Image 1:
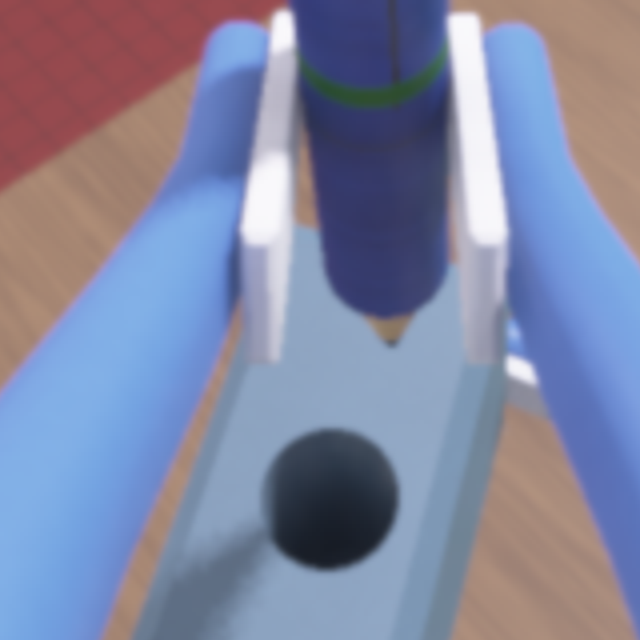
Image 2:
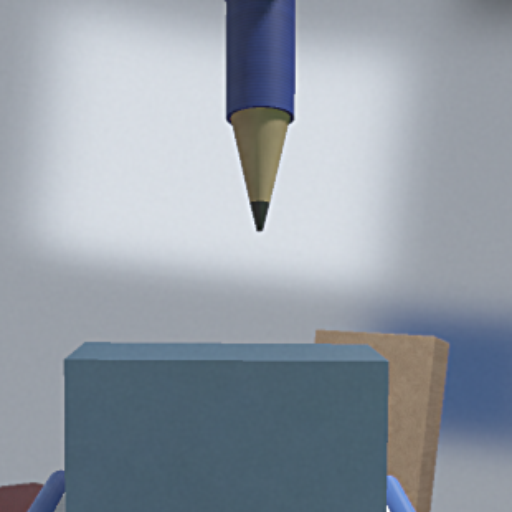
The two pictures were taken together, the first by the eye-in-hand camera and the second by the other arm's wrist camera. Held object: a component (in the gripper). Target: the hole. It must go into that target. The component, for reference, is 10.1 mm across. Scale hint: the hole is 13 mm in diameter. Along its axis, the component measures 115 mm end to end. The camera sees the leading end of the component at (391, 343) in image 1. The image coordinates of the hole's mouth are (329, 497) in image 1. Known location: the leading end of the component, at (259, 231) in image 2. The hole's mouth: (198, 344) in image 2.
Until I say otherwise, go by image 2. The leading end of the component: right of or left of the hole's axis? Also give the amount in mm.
9.1 mm right
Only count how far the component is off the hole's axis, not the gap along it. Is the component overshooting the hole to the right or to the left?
right
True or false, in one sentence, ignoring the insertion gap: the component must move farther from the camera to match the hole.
True, it must move farther from the camera.
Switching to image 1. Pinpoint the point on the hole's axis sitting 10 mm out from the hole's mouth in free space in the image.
(323, 458)
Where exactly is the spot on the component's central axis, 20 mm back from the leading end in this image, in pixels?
(384, 236)
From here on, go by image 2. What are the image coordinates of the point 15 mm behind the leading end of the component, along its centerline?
(260, 127)
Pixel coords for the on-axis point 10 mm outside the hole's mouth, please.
(198, 278)
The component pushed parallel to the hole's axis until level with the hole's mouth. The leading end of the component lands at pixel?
(258, 344)
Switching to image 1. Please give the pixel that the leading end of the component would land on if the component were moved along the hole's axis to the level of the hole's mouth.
(396, 415)
